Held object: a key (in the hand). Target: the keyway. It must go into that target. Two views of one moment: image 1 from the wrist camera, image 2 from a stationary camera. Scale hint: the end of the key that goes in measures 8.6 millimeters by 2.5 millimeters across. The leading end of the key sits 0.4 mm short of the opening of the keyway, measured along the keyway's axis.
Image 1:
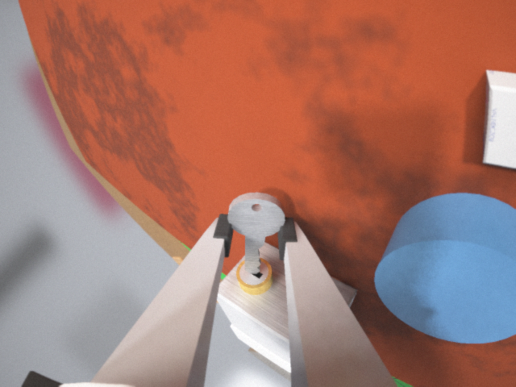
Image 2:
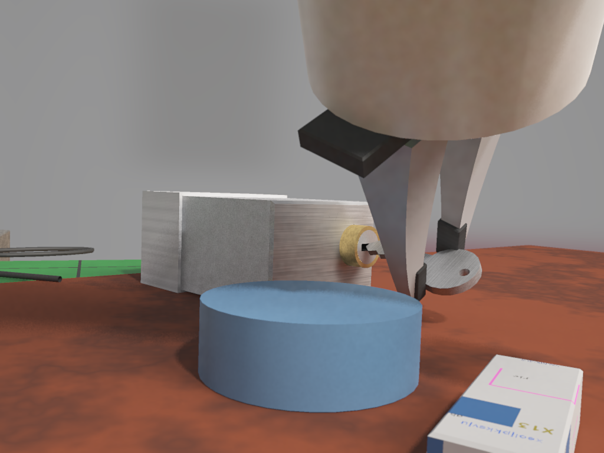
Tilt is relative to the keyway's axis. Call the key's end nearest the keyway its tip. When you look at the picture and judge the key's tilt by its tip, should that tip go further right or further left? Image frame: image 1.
The tip should go further right.
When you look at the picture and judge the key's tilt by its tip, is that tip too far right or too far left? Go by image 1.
The tip is too far left.
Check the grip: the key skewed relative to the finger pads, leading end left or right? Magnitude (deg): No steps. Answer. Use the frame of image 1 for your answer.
0 degrees
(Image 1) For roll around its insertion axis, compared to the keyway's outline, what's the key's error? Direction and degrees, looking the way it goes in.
Counterclockwise 35°
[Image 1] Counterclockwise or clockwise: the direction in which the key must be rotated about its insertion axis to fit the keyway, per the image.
clockwise
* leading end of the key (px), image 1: (253, 271)
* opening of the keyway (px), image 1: (253, 272)
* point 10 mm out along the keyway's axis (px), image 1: (251, 262)
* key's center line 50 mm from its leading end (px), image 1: (257, 200)
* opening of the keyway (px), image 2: (368, 247)
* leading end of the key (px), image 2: (368, 247)
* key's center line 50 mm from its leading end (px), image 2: (469, 277)
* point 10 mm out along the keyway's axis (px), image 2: (387, 249)
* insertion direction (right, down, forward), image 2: [-0.71, -0.07, 0.70]
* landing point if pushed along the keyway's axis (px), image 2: (368, 247)
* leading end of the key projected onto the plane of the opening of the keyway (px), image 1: (253, 272)
